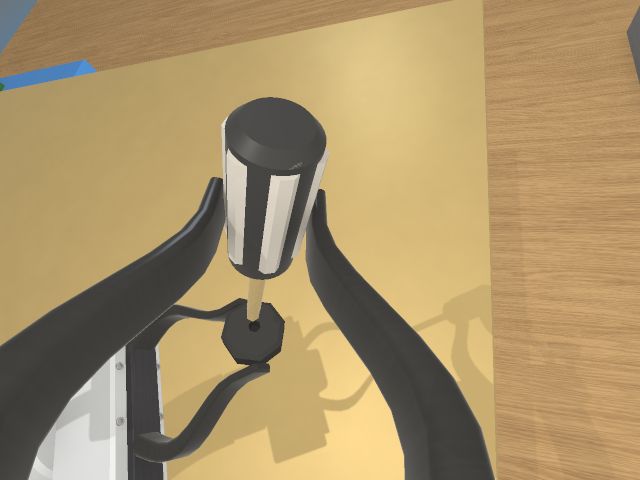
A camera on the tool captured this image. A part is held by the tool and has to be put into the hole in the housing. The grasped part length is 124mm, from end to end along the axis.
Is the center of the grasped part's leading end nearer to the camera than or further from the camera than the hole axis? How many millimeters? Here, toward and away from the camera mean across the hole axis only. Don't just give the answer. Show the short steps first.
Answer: Tip at [252, 315], hole at [254, 326]
Gap along the axis ≈ 17.0 mm
Pushed straight in, it lands at [254, 326]
Its miss has a component of 0.1 px nearer to the camera
Scale that way ≈ 1.72 px/mm
Offset = 0.1 / 1.72 = 0.1 mm
=> Nearer, 0.1 mm

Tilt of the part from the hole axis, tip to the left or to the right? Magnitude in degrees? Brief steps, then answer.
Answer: Tip at [252, 315]
50 mm back along its center line: [258, 271]
If it were straight, that would be at [245, 271]
The difference has a component of 13.1 px to the right
At about 2.54 px/mm, that's 13.1 / 2.54 = 5.2 mm
Its back end leans asin(5.2 / 50) = 6° that way, so its tip points to the left
=> Left, 6°

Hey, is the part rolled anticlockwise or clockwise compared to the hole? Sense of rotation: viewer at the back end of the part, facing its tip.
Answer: Clockwise
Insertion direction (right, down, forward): [-0.10, 0.54, 0.84]
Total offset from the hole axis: 0.1 mm
